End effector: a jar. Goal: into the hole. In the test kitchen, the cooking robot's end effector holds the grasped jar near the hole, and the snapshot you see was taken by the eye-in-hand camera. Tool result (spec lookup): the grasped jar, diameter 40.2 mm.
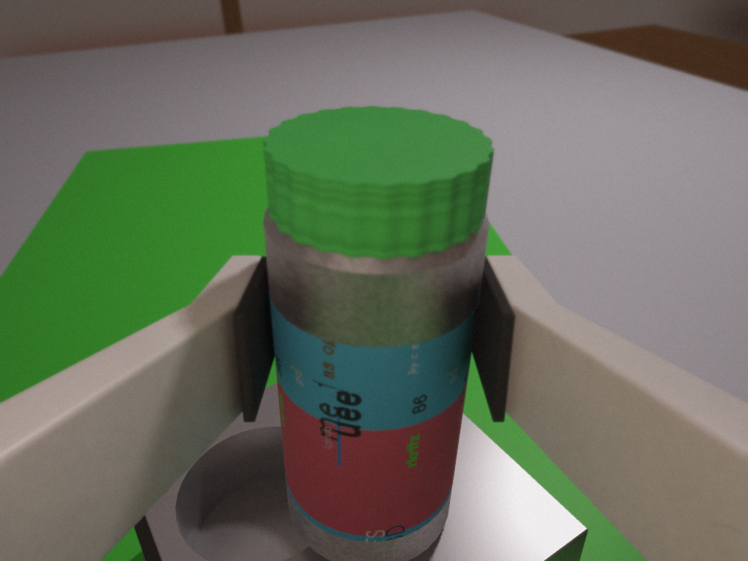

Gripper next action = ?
Swing the jar's back end 3° to the left, pivoting on its bottom. Move the jar 26.7 mm to the left and 9.6 mm away from the viewer. Then slide it straight in.
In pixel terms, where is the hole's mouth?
(261, 489)
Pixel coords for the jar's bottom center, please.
(368, 498)
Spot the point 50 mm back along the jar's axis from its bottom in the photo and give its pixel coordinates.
(373, 342)
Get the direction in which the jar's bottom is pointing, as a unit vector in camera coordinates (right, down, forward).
[-0.02, 0.84, 0.54]
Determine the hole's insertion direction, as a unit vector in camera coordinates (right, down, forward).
[0.03, 0.83, 0.55]
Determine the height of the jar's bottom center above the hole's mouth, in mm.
1.1 mm
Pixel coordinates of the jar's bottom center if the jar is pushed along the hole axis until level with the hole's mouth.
(369, 501)
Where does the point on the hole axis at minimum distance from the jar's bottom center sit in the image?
(260, 486)
